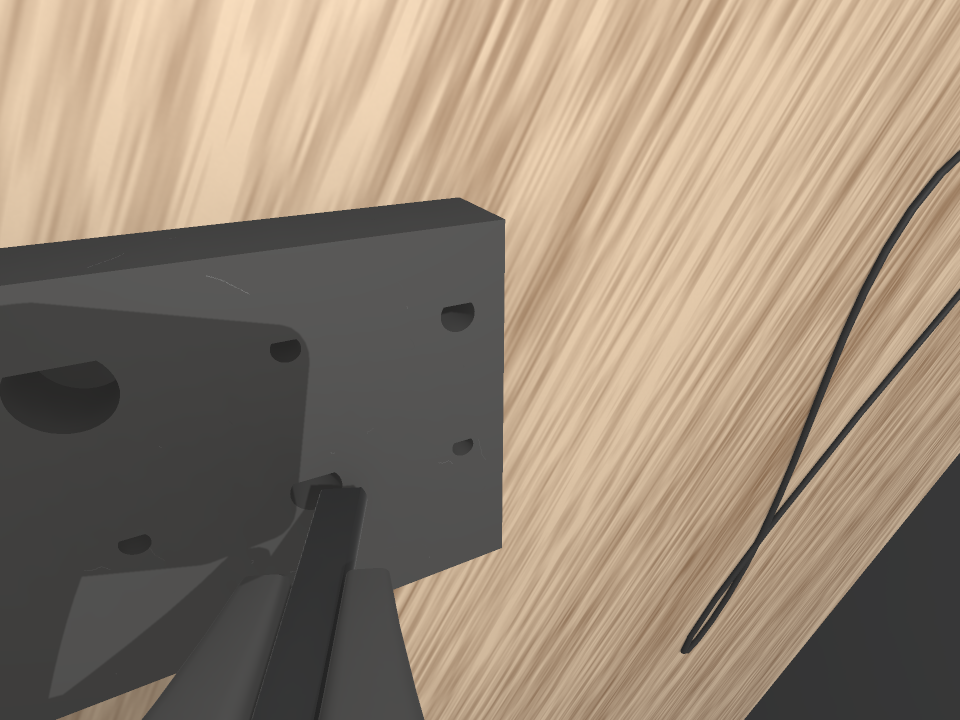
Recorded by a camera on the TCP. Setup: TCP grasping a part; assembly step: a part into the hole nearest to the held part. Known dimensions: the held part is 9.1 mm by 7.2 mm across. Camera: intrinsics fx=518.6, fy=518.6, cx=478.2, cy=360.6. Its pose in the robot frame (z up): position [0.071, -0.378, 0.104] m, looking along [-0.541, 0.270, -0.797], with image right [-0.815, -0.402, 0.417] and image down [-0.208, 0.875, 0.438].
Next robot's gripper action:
Tilt the part's rear end 21° right and 3° away from the camera, pivoting on its leading end. Shift the part 4.4 mm left and 1.3 mm toward the camera. Then push it straight in.
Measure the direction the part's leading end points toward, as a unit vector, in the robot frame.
[-0.33, -0.15, -0.93]
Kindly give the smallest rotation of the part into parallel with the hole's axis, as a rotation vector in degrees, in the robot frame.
[9, -19, 0]
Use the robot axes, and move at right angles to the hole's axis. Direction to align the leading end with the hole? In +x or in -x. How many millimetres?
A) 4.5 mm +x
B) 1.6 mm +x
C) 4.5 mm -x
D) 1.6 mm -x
A
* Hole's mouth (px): (316, 489)
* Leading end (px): (343, 496)
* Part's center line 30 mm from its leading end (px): (308, 642)
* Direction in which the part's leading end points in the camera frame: [-0.06, -0.47, 0.88]
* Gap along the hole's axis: 3.0 mm
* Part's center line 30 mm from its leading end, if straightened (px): (386, 627)
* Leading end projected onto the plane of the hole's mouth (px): (340, 486)
